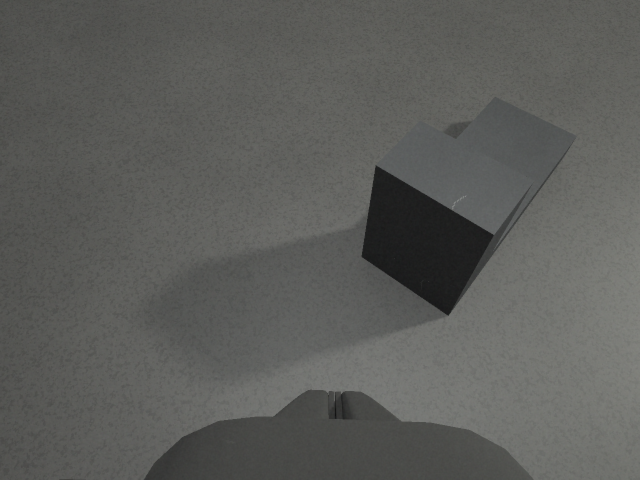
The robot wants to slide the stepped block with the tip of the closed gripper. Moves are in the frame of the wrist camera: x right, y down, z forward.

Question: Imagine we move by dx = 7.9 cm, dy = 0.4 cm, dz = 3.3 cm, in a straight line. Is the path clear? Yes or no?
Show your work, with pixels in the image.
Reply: Path of the gripper's tip: (334, 402) to (547, 382)
Height above the table: 4.1 cm to 1.2 cm
Nothing is in the way.
Answer: Yes

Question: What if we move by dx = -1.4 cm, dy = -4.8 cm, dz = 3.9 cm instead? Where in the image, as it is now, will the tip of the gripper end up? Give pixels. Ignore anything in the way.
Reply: (295, 242)

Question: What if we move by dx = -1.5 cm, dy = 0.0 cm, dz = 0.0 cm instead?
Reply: (285, 402)

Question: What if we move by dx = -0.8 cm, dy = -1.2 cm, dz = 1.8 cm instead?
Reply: (308, 348)
